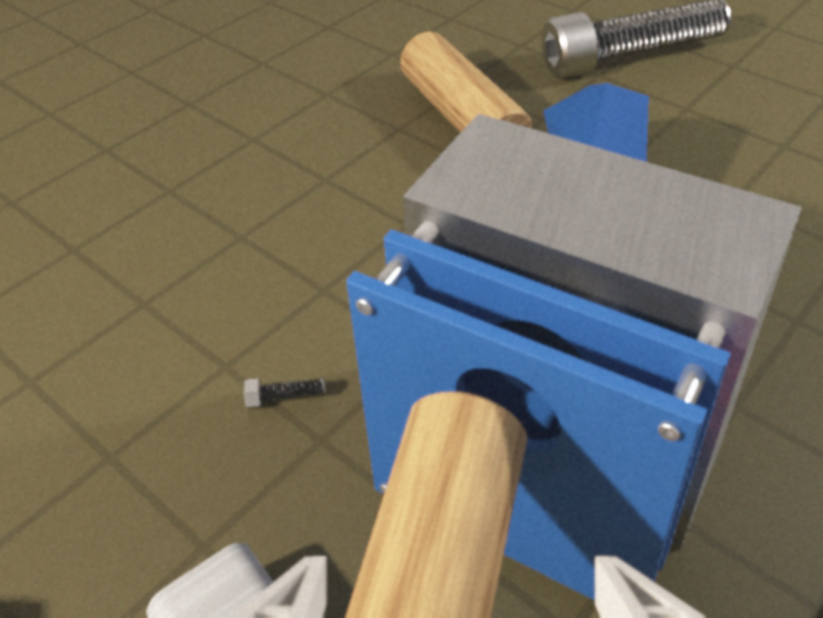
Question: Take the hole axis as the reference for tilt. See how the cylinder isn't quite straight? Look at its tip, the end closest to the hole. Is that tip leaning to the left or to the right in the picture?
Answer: Left

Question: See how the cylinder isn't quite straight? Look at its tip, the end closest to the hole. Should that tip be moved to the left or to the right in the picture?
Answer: Right

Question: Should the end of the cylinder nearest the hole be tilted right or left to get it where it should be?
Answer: right

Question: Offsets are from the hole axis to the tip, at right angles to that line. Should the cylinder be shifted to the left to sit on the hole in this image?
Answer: No

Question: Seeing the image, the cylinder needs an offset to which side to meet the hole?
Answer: The right

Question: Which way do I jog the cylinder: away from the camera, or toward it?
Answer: away

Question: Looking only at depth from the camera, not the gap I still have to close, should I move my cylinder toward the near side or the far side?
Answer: Toward the far side.

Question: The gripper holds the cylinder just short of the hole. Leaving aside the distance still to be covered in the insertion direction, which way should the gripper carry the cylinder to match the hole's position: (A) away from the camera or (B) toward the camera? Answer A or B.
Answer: A
